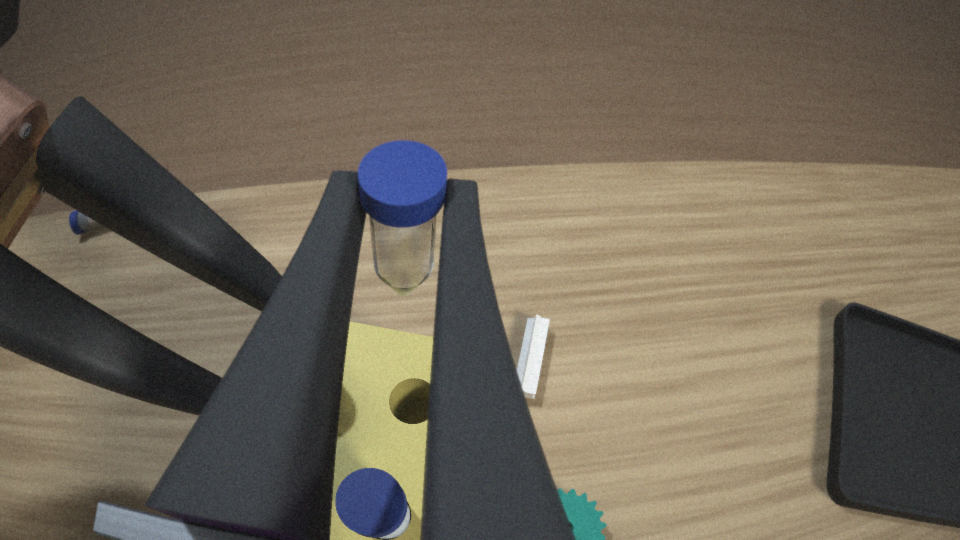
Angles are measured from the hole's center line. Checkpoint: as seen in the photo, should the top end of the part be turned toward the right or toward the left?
left
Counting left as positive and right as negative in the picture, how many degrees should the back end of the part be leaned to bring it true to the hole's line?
5°
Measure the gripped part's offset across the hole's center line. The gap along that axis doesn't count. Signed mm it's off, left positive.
-6 mm
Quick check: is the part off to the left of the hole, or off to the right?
It's off to the right.
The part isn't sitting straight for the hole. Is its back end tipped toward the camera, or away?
Toward
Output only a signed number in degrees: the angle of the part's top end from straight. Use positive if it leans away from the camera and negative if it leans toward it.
-2
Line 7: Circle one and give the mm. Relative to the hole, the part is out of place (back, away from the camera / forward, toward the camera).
Back, away from the camera, 16 mm
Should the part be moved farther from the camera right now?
No
